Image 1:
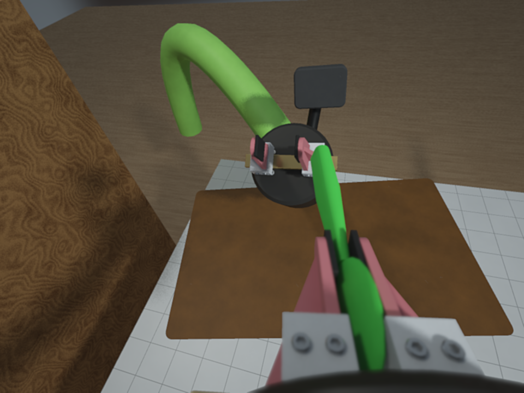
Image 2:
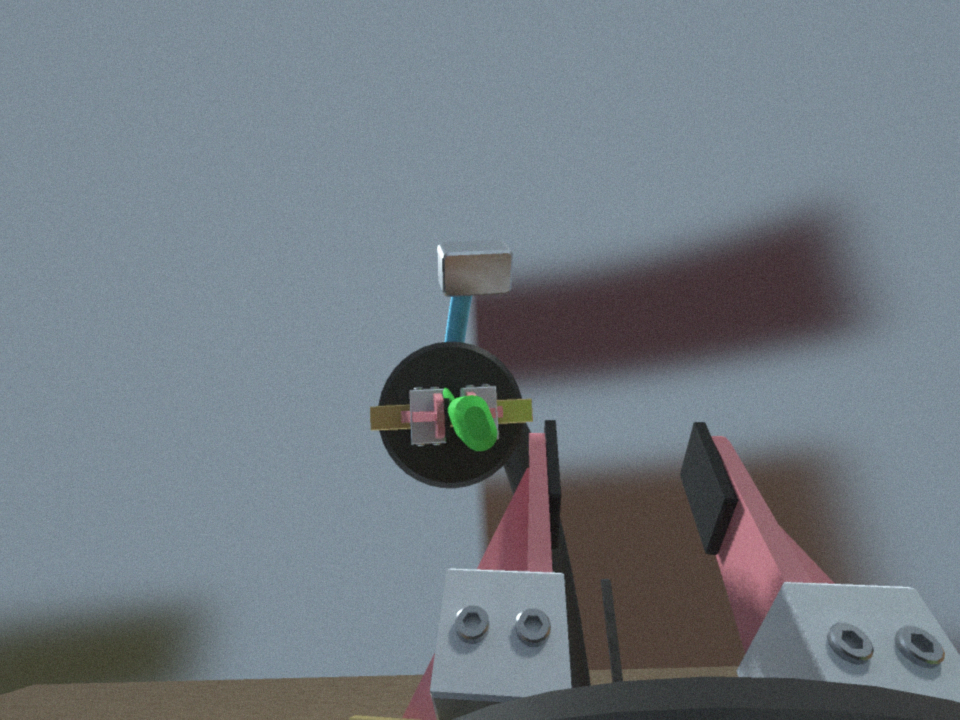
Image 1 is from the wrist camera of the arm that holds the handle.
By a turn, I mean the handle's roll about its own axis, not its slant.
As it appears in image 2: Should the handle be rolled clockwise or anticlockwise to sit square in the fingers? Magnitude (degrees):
clockwise, 19°
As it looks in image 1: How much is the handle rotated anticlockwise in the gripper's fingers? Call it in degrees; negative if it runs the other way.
-19
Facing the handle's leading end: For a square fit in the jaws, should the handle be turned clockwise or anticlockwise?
clockwise
